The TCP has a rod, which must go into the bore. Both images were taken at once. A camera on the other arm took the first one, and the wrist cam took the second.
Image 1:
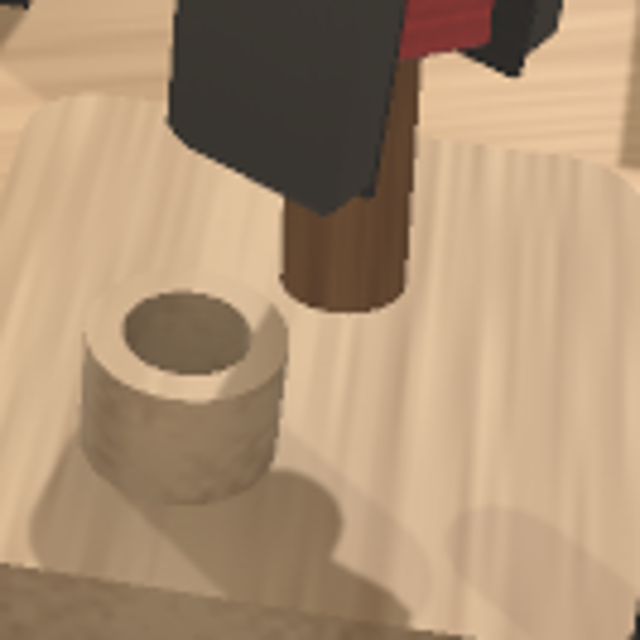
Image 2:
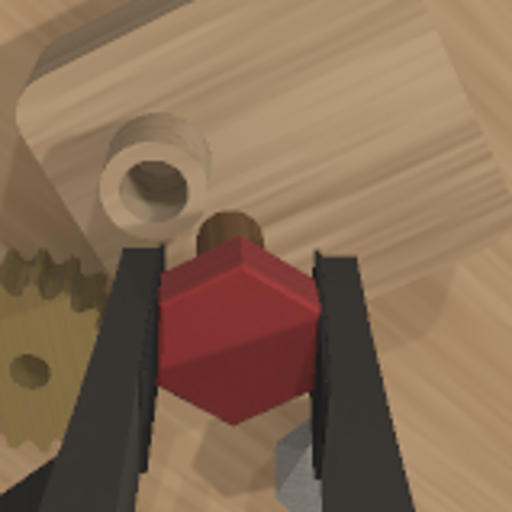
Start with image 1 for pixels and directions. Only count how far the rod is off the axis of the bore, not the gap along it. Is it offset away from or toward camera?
Away
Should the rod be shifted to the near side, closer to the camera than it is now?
Yes
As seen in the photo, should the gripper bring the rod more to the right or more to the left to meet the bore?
It should bring it more to the left.
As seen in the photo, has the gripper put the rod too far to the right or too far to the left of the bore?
It has put it too far to the right.
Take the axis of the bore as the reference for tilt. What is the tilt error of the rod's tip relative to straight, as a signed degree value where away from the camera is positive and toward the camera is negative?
-5°
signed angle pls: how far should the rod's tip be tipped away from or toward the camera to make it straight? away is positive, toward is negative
+5°
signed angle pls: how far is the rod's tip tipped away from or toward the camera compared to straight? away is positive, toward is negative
-5°
